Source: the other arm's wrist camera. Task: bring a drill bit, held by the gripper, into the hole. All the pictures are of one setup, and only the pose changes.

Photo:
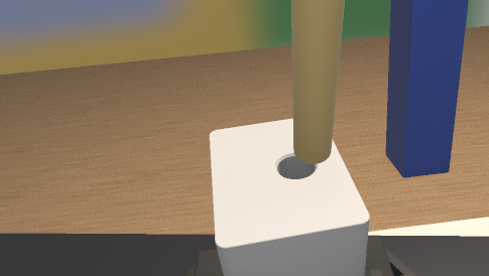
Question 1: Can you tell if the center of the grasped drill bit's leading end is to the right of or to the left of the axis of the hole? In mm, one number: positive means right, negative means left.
3.9

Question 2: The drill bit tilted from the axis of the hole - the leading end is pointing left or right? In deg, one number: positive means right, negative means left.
-2

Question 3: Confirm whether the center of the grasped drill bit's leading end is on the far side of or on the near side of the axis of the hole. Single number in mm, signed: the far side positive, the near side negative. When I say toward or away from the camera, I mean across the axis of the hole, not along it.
-1.9

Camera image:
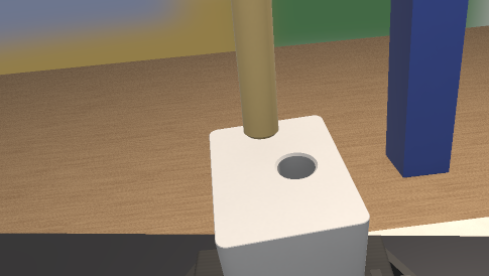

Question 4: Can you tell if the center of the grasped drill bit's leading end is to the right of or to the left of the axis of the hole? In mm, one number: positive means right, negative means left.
-7.7

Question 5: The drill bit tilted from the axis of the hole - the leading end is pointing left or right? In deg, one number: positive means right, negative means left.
-2

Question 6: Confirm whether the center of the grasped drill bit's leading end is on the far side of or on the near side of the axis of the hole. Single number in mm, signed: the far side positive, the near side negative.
6.3

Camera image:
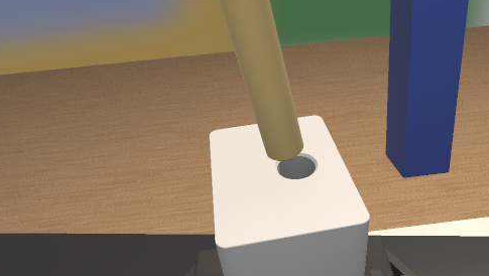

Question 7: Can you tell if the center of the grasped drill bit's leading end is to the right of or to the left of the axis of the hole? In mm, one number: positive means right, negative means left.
-2.2

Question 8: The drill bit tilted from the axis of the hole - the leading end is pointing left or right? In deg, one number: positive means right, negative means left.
9

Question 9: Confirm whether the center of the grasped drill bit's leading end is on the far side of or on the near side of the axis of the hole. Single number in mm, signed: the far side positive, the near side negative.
-3.4

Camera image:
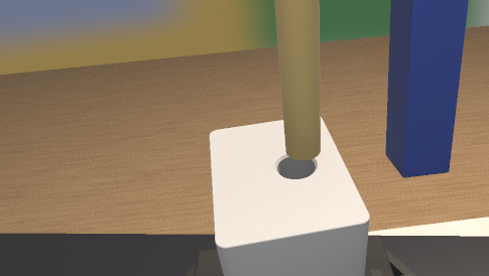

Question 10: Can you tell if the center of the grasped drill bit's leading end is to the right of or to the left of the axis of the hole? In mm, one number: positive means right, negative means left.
1.9

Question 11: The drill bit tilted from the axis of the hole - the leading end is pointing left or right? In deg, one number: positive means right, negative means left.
0

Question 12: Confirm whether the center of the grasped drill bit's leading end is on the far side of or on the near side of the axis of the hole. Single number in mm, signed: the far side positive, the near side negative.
3.7
